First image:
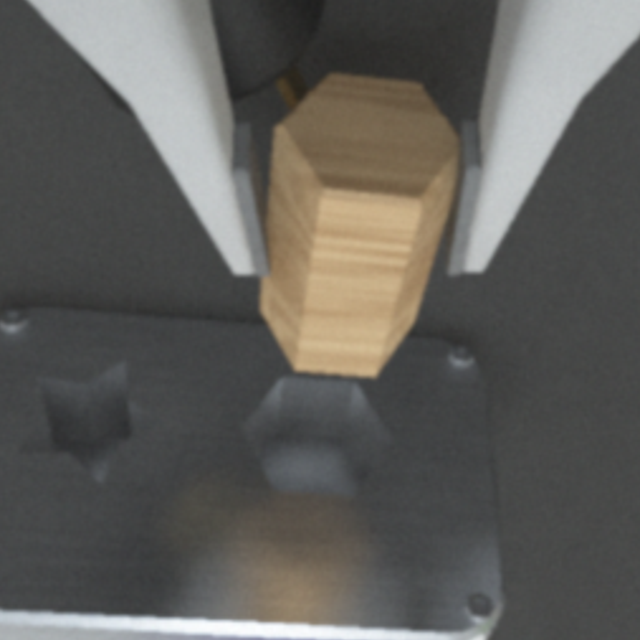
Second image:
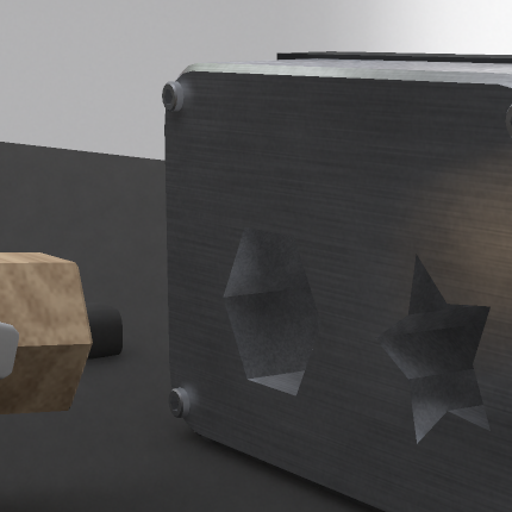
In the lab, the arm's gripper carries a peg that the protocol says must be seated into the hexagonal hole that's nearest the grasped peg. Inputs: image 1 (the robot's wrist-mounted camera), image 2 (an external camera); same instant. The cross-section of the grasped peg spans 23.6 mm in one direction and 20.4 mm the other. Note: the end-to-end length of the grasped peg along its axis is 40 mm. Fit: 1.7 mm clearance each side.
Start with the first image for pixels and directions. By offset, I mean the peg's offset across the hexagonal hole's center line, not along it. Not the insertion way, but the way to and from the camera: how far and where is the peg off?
1 mm too close to the camera
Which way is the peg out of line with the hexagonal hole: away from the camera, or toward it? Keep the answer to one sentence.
It is out of line toward the camera.
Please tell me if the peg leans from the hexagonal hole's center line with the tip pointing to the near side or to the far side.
Far side
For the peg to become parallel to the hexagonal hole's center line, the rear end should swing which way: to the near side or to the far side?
Far side
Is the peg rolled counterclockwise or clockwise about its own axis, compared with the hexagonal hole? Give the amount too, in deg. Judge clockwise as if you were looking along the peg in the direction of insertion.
0°
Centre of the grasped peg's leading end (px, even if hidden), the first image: (337, 317)
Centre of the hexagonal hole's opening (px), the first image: (316, 433)
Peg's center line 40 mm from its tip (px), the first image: (372, 135)
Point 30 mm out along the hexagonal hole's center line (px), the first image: (333, 333)
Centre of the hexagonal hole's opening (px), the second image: (269, 309)
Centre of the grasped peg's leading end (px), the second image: (58, 329)
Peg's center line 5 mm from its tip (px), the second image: (25, 330)
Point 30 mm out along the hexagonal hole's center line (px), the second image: (90, 332)
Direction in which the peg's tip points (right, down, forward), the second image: [0.87, 0.01, 0.50]
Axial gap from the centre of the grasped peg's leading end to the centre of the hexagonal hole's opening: 35 mm
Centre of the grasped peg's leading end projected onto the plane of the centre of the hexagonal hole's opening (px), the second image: (269, 304)
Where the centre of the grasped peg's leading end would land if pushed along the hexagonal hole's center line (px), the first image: (316, 438)
